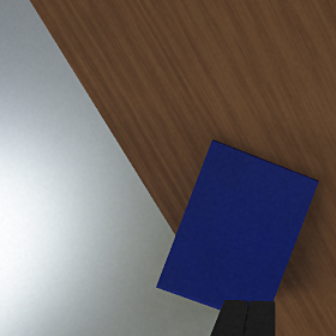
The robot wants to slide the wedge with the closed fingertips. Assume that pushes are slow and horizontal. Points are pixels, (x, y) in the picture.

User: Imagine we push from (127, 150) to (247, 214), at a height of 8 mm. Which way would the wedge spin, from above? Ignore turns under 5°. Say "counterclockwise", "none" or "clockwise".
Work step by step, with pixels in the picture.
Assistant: In the picture, it goes mostly right.
The center of mass is at (232, 246).
The push's line passes above the center of mass.
Pushing right, above the center of mass, turns it clockwise.
Answer: clockwise
